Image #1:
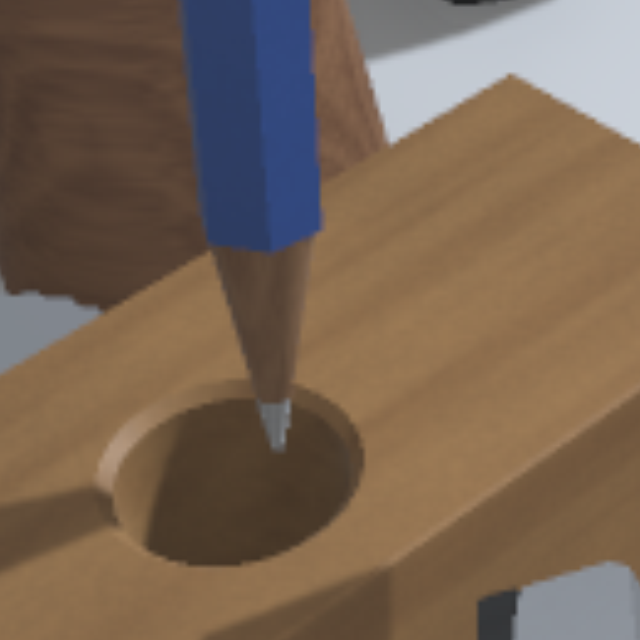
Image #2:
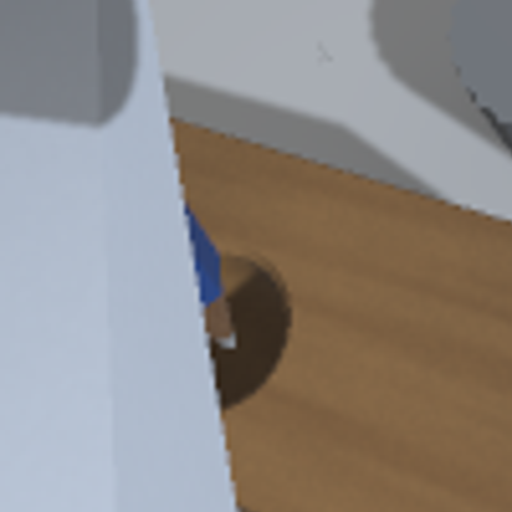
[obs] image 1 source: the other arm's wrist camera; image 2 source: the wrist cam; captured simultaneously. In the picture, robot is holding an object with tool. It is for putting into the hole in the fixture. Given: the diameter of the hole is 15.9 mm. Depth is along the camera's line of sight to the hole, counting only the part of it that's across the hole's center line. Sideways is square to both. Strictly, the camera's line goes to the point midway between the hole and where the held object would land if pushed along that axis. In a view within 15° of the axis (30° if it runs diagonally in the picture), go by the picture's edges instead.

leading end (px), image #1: (277, 446)
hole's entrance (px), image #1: (229, 469)
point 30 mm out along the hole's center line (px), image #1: (141, 70)
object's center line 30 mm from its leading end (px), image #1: (243, 4)
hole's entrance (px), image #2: (208, 326)
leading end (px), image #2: (231, 344)
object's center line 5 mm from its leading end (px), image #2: (217, 326)
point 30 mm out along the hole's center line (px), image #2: (59, 202)
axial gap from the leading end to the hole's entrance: 0.2 mm
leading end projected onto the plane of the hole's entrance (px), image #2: (232, 345)
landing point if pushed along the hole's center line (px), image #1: (278, 449)

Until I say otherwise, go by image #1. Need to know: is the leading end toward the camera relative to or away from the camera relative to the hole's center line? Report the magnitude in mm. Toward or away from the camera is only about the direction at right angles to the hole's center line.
away, 1.0 mm

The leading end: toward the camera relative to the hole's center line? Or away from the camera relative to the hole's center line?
away

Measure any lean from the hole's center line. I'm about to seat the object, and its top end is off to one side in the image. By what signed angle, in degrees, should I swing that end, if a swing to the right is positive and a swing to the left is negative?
-6°

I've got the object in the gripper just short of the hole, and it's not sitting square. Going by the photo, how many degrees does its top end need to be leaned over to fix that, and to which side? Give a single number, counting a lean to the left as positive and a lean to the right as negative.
6°

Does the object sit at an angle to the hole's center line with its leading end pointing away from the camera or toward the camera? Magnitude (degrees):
toward, 8 degrees

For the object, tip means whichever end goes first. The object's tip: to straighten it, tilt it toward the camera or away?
Away, by 8°.
